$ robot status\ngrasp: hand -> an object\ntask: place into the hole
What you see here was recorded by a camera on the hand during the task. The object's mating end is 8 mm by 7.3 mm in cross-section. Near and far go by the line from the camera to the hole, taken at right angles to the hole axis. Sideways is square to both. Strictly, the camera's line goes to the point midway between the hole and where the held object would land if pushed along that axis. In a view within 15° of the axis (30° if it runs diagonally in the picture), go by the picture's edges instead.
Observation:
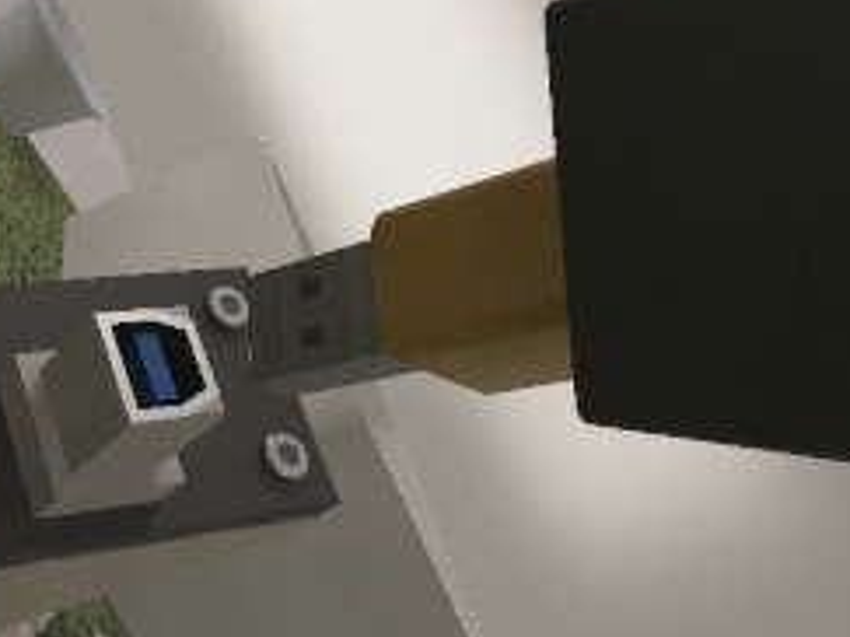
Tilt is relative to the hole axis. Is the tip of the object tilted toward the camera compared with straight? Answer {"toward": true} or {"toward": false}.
{"toward": true}
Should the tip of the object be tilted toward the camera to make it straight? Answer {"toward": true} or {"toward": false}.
{"toward": false}
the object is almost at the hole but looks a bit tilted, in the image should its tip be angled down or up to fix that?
its tip should be angled down.
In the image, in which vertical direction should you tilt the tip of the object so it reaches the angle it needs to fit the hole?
Down
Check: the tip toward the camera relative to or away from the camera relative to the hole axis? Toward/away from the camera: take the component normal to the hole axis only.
Toward
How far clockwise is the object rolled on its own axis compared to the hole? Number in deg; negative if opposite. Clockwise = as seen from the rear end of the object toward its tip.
14
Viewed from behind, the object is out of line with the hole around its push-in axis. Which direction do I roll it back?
Counterclockwise
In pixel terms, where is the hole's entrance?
(160, 362)
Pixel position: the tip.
(279, 341)
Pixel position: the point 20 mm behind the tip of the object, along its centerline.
(547, 276)
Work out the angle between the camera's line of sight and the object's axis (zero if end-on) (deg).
54 degrees
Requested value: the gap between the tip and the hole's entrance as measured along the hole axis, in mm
20 mm
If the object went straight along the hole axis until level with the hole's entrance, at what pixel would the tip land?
(155, 441)
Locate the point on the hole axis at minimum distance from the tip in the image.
(279, 254)
